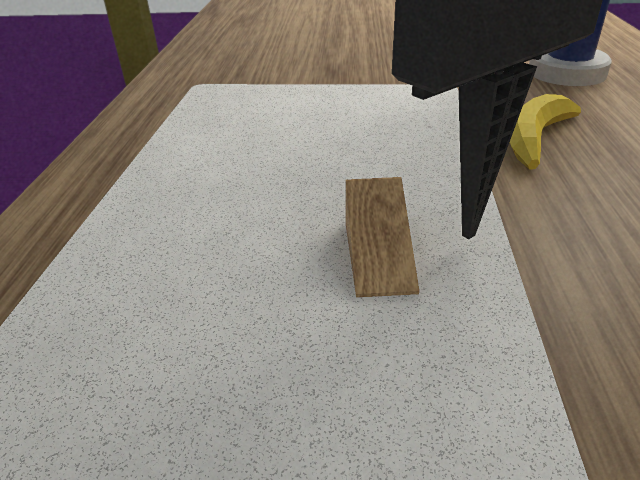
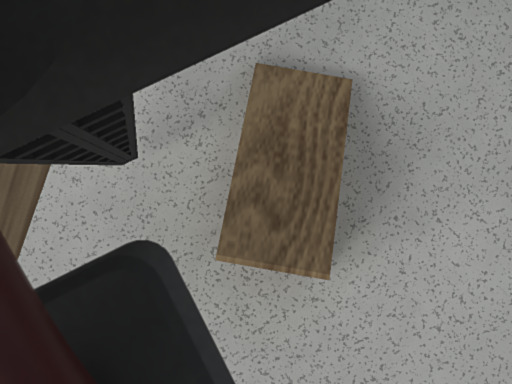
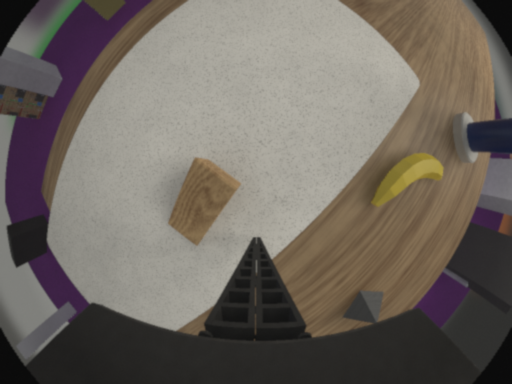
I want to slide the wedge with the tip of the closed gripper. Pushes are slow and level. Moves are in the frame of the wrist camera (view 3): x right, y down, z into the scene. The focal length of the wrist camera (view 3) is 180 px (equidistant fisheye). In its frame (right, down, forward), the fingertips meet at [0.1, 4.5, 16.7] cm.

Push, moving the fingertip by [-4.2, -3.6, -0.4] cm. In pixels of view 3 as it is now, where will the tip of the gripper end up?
[210, 201]

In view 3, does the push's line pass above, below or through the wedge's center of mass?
Through it

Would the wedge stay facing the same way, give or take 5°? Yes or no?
Yes

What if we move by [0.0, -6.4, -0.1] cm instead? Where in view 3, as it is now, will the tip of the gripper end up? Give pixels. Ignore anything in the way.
[256, 171]

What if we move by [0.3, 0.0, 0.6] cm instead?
[259, 238]

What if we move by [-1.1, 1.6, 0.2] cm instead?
[245, 254]

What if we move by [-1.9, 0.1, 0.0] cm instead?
[236, 241]
